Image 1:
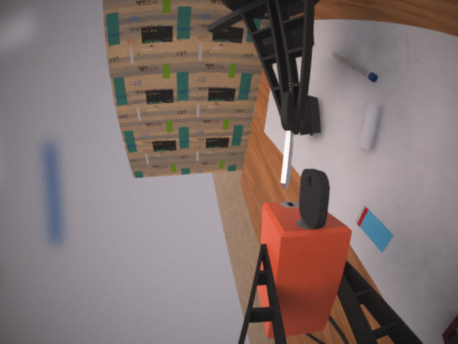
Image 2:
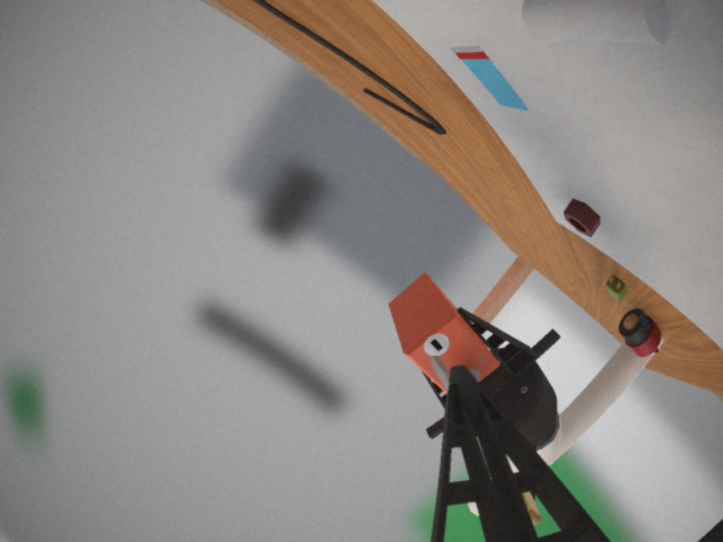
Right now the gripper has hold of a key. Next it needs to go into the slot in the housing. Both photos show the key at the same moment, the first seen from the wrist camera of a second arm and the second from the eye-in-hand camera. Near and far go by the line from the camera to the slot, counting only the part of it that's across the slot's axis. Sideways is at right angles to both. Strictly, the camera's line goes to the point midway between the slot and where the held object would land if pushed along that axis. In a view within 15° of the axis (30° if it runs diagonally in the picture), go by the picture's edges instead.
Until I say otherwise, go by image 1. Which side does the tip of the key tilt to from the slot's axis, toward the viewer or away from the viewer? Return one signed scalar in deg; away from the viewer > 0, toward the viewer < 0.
-10.4

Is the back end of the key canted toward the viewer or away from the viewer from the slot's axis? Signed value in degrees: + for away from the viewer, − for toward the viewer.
10.4

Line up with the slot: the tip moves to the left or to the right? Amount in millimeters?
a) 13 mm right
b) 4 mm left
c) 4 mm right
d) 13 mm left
c

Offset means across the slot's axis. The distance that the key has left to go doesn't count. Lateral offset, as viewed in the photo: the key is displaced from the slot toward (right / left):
Left

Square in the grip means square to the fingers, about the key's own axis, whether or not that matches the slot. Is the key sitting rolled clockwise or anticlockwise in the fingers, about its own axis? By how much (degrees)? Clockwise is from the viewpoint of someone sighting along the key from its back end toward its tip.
4.8° anticlockwise

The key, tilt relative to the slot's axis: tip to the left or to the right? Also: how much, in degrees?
4.5° left

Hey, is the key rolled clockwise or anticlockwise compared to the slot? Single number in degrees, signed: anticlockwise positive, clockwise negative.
-38.5

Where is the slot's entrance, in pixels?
(290, 204)

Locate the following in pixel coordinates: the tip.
(284, 188)

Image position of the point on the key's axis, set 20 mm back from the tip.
(288, 153)

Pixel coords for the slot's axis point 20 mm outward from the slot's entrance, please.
(292, 169)

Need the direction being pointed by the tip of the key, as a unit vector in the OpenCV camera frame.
[-0.13, 0.99, -0.02]

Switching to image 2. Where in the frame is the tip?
(433, 357)

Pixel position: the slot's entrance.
(436, 345)

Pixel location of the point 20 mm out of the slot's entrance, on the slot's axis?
(447, 367)

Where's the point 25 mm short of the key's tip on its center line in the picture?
(448, 379)

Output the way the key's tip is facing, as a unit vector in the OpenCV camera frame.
[-0.04, -0.11, 0.99]

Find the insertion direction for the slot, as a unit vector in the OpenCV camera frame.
[-0.05, -0.30, 0.95]

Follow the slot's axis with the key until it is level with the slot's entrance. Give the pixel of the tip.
(429, 348)

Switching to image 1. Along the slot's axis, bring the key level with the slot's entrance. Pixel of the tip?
(283, 203)
